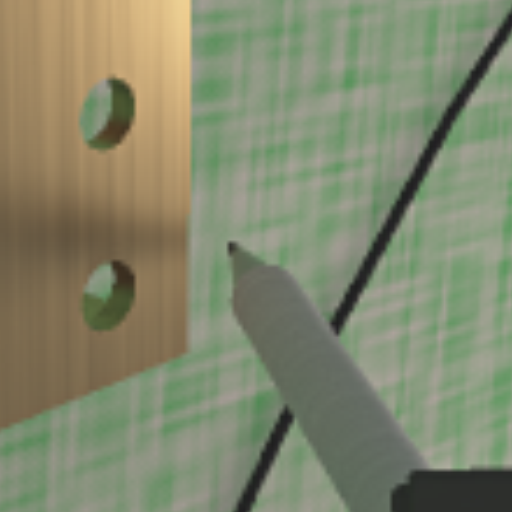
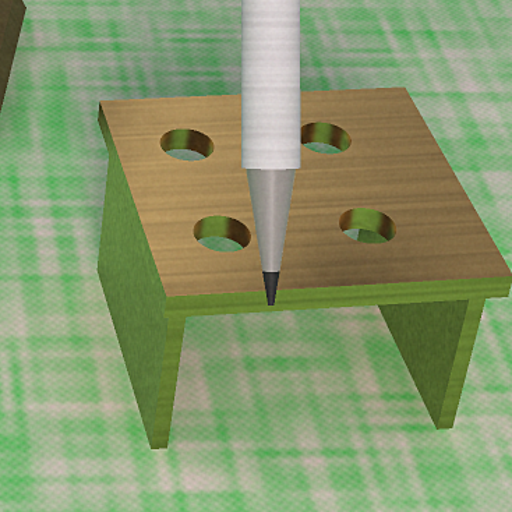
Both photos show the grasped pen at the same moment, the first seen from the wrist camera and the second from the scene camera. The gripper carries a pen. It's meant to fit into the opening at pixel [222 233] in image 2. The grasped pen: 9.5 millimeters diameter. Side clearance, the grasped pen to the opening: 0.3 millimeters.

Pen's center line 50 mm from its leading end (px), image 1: (319, 380)
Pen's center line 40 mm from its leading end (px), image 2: (270, 60)
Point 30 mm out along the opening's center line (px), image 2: (243, 90)
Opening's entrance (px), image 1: (109, 296)
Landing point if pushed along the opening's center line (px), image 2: (269, 315)
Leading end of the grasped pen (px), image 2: (271, 305)
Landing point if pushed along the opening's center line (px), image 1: (220, 240)
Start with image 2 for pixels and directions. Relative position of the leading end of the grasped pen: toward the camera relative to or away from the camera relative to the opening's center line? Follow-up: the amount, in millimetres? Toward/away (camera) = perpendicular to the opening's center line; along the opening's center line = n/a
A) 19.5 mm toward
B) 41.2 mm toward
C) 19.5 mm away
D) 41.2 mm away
A
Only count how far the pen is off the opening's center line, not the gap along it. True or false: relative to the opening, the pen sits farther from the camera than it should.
False
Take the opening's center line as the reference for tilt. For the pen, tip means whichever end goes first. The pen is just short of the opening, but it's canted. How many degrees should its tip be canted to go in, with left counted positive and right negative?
+9°
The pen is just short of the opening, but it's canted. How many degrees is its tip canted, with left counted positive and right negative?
-9°
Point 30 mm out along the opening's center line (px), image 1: (268, 363)
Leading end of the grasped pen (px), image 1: (231, 244)
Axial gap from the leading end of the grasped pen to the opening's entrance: 2.3 mm
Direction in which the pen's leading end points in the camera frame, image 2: [0.00, 1.00, 0.01]
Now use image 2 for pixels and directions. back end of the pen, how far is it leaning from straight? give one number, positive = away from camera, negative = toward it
+33°
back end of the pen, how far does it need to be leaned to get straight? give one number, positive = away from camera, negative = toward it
-33°
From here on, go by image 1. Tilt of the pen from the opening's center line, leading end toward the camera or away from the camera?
Away
